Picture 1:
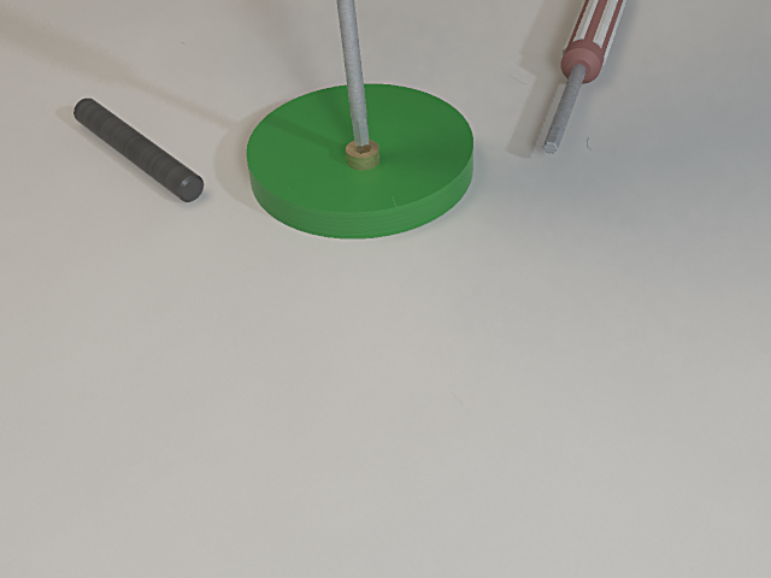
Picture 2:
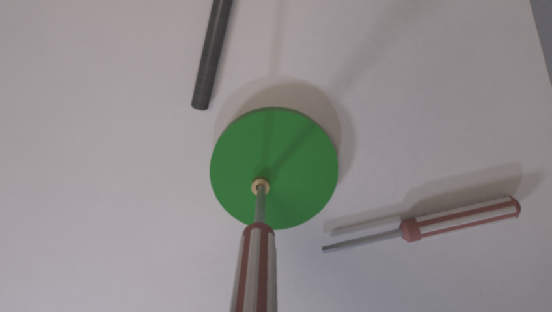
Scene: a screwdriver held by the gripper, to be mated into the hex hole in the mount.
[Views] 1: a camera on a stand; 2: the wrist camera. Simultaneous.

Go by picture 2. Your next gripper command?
Twist the screwdriver 6° clockwise, as seen from its back end. Move the screwdriver 0.001 m to the left. Then slide it straight in.
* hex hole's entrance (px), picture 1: [362, 148]
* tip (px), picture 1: [362, 142]
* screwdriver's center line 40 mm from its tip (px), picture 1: [349, 31]
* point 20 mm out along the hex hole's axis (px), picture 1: [358, 95]
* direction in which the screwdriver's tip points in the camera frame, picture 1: [0.08, 0.74, 0.67]
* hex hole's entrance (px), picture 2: [260, 187]
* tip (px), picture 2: [261, 188]
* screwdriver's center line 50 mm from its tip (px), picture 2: [258, 230]
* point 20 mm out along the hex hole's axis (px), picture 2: [260, 203]
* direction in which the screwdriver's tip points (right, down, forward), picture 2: [-0.01, -0.32, 0.95]
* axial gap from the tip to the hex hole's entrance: 0.002 m
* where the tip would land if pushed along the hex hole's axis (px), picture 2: [261, 187]
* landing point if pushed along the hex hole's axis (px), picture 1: [362, 147]
